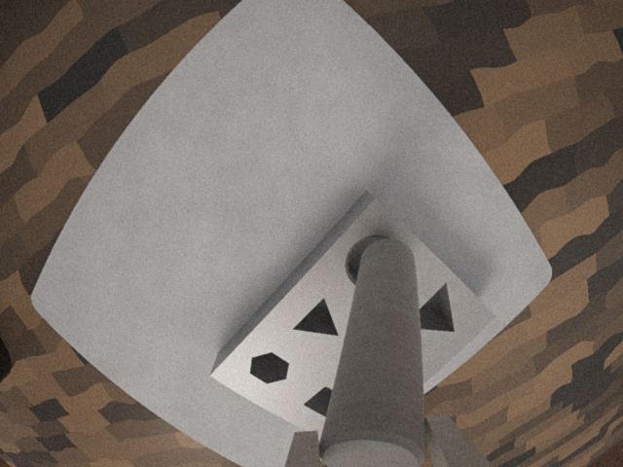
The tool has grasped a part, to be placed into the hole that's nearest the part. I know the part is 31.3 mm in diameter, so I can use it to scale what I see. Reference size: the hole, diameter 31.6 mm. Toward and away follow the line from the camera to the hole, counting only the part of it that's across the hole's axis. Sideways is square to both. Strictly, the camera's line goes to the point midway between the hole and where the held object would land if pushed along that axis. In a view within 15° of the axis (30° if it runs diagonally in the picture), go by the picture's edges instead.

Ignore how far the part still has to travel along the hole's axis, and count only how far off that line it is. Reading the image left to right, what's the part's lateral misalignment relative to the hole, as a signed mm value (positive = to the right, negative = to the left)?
+7.0 mm
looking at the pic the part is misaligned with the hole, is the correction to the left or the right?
to the left
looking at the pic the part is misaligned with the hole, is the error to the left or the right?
to the right
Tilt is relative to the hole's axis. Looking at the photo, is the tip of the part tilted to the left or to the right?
To the right.
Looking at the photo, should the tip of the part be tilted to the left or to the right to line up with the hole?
To the left.
